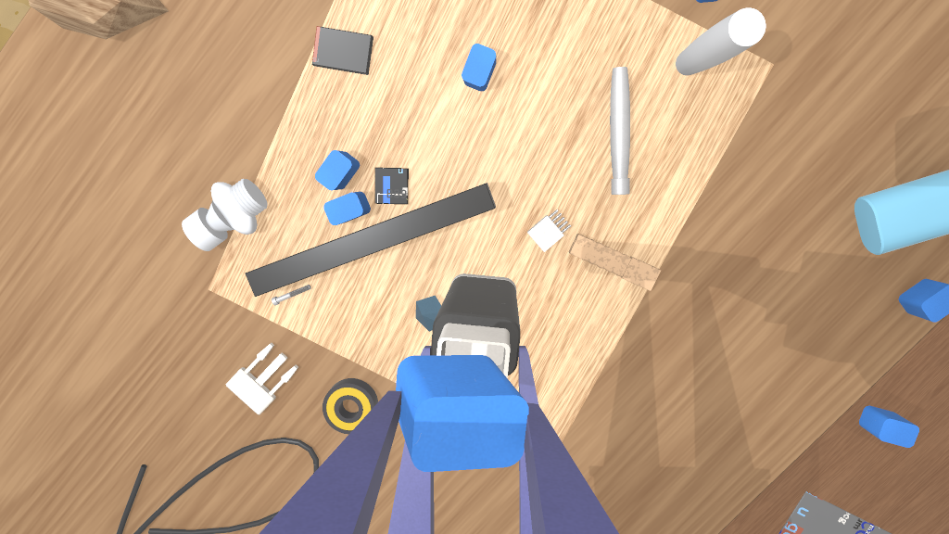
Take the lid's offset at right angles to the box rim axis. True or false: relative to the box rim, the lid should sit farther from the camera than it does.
False
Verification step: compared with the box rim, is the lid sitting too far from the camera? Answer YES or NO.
YES
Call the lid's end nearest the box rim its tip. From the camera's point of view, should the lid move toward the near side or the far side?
Toward the near side.
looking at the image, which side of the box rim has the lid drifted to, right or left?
left
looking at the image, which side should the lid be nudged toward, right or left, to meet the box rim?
right
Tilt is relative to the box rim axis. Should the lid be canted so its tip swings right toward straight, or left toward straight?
Right
